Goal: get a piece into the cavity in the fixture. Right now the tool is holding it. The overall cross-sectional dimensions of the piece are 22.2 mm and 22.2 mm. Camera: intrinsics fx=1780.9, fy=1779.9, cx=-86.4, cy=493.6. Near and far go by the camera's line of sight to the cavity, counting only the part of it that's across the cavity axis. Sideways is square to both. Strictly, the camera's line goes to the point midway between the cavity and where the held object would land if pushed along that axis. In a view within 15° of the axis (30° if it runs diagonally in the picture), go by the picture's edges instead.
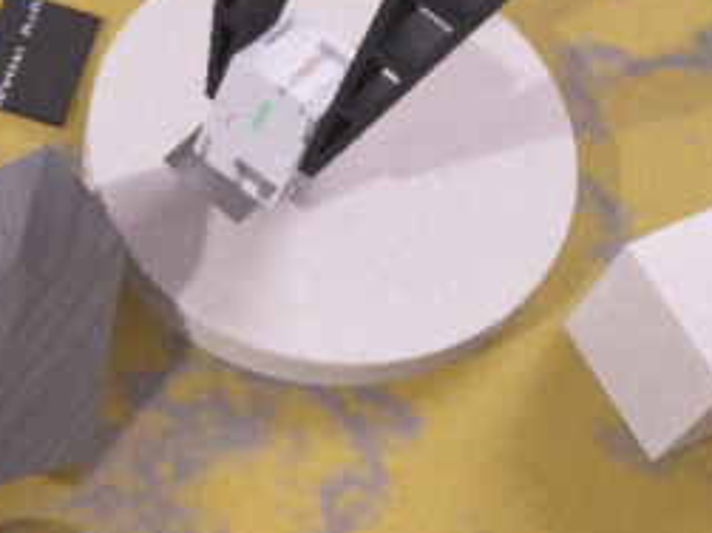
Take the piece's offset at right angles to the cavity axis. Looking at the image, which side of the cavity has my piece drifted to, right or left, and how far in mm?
Right, 5.2 mm
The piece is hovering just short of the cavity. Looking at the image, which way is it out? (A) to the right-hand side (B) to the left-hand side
A
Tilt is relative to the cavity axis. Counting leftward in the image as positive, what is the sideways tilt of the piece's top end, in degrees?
-4°
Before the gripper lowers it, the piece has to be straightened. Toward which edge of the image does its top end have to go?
Left
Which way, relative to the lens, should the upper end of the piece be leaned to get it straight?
Toward the lens
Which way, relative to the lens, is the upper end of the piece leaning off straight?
Away from the lens
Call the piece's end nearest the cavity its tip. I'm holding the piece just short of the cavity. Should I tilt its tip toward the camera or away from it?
Away from the camera.
